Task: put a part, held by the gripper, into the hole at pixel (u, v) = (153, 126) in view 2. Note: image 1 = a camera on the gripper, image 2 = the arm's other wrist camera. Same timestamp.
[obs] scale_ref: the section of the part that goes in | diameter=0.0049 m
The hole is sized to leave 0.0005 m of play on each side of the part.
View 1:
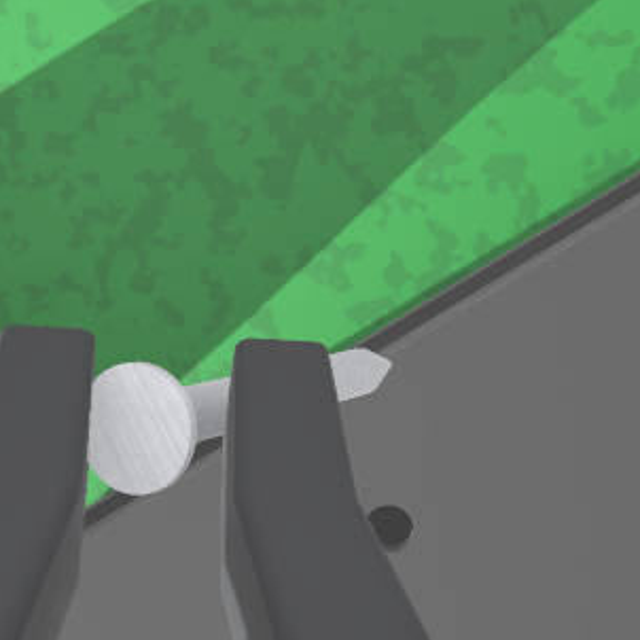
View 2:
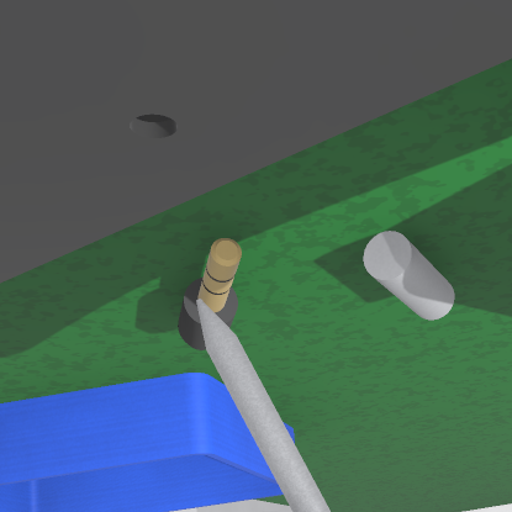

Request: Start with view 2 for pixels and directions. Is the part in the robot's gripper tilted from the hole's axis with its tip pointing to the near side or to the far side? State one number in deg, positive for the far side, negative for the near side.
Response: -2
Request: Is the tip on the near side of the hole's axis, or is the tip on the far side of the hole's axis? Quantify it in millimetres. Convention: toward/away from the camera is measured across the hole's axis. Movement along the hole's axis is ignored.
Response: 23.6 mm to the far side
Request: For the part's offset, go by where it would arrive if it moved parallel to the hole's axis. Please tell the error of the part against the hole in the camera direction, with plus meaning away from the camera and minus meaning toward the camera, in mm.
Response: +23.6 mm
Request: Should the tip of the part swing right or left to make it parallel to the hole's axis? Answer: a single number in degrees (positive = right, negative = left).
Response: 23
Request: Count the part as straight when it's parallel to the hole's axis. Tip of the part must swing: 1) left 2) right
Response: 2
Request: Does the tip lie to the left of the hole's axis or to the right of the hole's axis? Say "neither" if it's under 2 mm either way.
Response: Right
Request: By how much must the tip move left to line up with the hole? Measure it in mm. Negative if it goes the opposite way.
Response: 4.3
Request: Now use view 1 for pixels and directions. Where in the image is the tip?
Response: [388, 364]
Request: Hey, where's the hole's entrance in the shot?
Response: [388, 528]
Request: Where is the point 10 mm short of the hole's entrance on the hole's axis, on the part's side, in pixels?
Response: [385, 557]
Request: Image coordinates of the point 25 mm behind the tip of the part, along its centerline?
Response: [284, 390]
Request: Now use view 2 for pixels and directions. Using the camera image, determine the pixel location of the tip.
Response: [198, 299]
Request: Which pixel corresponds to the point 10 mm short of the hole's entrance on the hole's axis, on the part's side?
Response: [158, 197]
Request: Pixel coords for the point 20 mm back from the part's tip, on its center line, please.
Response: [260, 416]
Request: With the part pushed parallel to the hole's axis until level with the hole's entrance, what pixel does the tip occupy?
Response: [191, 207]
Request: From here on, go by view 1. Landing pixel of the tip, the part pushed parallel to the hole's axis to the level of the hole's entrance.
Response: [393, 334]
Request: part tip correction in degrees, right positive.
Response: -22
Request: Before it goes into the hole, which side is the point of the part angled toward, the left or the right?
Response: It's angled toward the right.
